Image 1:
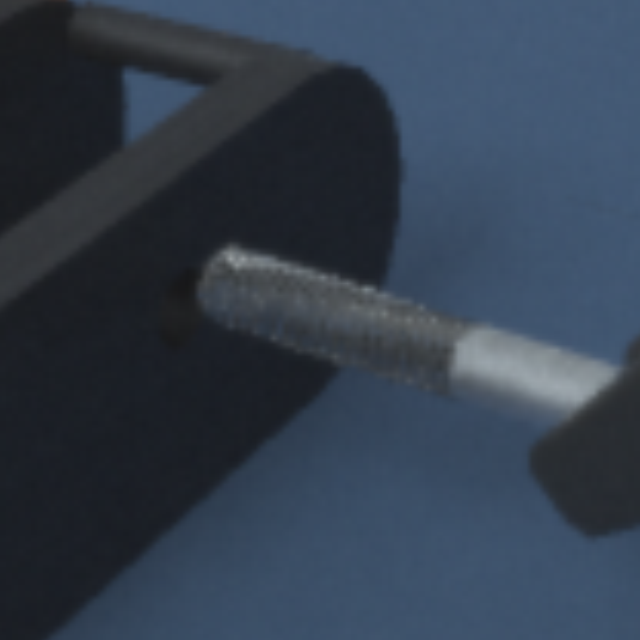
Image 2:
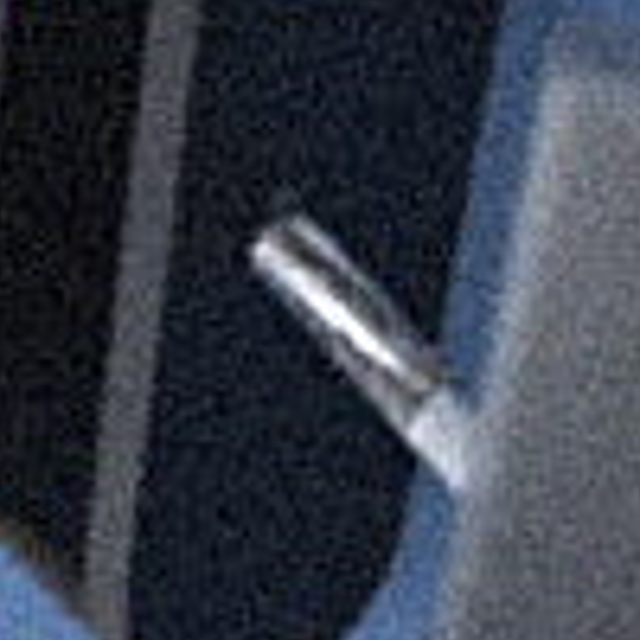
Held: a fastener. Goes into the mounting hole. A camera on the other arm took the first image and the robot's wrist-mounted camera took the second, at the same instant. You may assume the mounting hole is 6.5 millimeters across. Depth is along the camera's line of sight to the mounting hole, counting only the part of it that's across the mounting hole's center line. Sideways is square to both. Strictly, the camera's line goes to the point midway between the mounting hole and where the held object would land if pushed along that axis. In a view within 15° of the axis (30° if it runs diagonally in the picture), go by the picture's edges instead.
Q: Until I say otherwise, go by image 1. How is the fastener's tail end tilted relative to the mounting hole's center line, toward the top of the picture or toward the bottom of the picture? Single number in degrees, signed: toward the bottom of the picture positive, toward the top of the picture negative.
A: +2

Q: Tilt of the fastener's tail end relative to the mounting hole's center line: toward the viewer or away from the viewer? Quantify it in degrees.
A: 8 degrees toward

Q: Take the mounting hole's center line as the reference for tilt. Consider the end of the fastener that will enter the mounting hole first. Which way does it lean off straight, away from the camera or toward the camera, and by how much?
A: Away from the camera, 8°

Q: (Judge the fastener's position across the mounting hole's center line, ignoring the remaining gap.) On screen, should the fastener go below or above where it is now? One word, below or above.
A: below

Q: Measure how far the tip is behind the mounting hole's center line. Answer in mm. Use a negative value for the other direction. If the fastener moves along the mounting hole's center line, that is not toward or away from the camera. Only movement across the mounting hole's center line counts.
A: -2

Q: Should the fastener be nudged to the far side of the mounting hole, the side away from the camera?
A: Yes
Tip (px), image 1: (223, 283)
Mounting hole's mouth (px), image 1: (182, 309)
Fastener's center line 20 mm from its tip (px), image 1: (436, 351)
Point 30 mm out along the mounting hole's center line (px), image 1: (534, 404)
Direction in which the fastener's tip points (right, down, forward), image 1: [-0.83, -0.23, 0.51]
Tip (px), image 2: (284, 246)
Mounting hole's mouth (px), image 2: (291, 224)
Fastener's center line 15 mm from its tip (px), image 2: (384, 354)
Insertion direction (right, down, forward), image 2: [-0.64, -0.48, 0.60]
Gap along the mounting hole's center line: 4 mm
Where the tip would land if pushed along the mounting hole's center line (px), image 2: (258, 227)
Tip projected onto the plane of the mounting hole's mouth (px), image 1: (181, 272)
